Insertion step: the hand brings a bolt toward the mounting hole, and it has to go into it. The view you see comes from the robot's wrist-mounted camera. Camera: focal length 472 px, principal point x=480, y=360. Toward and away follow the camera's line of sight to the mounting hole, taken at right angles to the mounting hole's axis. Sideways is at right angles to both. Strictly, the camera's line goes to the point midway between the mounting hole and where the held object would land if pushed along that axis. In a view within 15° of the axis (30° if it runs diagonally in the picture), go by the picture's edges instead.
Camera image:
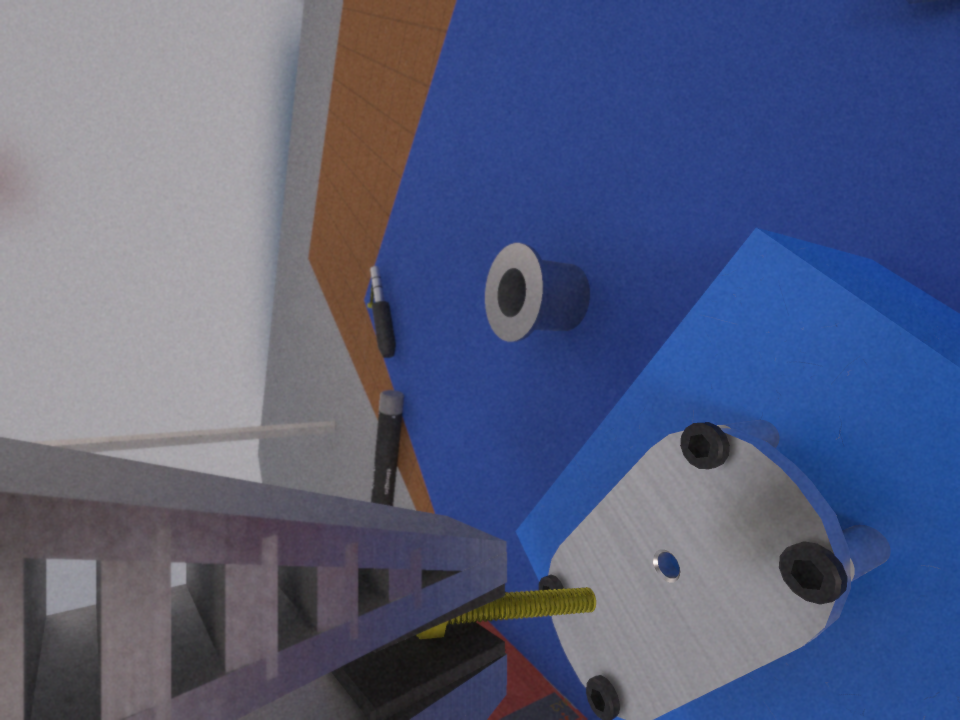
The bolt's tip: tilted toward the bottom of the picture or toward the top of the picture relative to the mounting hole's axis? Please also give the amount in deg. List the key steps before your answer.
Tip at x=589, y=599
10 mm back along its center line: x=521, y=604
If it were straight, that would be at x=528, y=622
The difference has a component of 19.2 px toward the top of the picture
At about 9.55 px/mm, that's 19.2 / 9.55 = 2.0 mm
Its back end leans asin(2.0 / 10) = 12° that way, so its tip points toward the bottom of the picture
Answer: Down, 12 degrees

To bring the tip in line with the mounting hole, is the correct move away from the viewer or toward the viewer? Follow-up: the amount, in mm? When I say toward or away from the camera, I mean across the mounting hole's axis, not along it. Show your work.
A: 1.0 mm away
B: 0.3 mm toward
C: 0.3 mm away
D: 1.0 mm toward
Tip at x=589, y=599, mounting hole at x=666, y=565
Gap along the axis ≈ 17.0 mm
Pushed straight in, it lands at x=673, y=568
Its miss has a component of 5.1 px toward the viewer
Scale that way ≈ 5.13 px/mm
Offset = 5.1 / 5.13 = 1.0 mm
Answer: A

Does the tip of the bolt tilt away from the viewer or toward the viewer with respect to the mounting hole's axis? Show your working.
If it were straight, the bolt would be seen about 51° from end-on
It's seen about 55° from end-on
Its back end leans 55 - 51 = 4° away from the viewer, so its tip points toward the viewer
Answer: Toward
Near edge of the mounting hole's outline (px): x=675, y=562
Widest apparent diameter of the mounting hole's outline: 29 px
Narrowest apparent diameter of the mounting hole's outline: 19 px
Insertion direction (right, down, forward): [0.85, 0.00, 0.53]
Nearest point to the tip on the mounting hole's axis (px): x=583, y=595
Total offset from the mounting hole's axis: 1.2 mm
